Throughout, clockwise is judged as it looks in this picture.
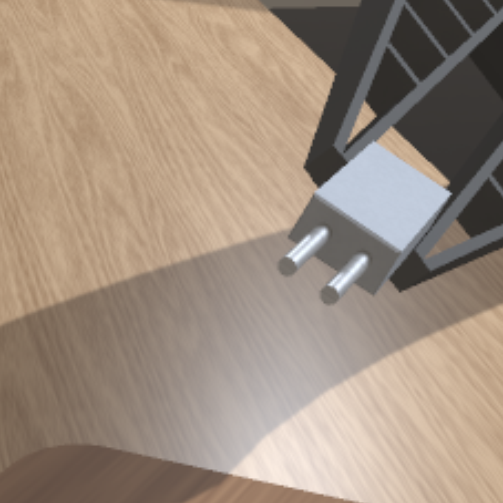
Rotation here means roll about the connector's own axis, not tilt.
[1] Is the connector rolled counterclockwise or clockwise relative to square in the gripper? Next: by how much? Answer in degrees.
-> Counterclockwise, 20°
